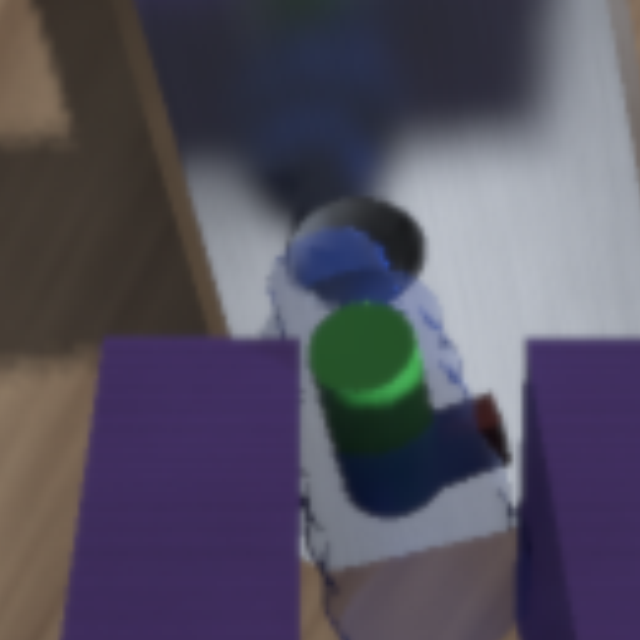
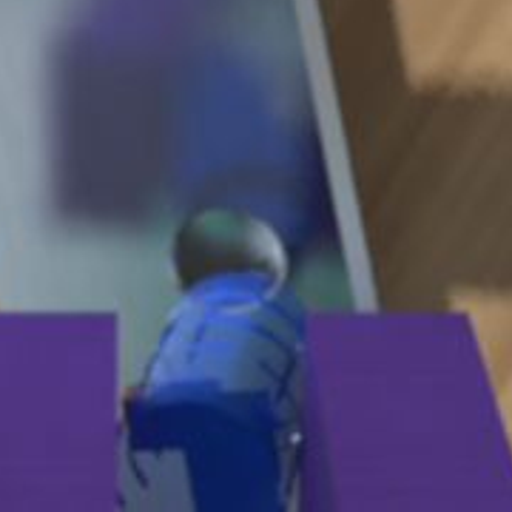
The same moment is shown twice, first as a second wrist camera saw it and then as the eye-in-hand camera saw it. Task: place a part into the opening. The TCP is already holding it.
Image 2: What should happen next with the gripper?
Tilt the part's rear end 9 degrees right and 7 degrees farther from the camera, pivoting on its tip. Move the part 3 mm left and 3 mm closer to the camera. Then push it straight in.
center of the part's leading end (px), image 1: (324, 270)
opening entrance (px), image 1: (355, 256)
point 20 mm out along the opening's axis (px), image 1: (388, 434)
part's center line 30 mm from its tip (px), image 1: (438, 601)
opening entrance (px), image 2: (226, 261)
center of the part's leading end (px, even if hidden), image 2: (257, 316)
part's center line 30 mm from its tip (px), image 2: (197, 480)
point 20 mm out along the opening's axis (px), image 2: (220, 382)
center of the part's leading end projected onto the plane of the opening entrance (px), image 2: (257, 288)
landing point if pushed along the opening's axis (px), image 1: (318, 230)

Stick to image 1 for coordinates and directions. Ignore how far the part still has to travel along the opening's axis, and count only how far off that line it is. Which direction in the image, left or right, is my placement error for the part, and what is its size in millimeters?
Left, 3 mm

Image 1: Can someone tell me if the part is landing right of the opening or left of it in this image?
It's landing left of it.
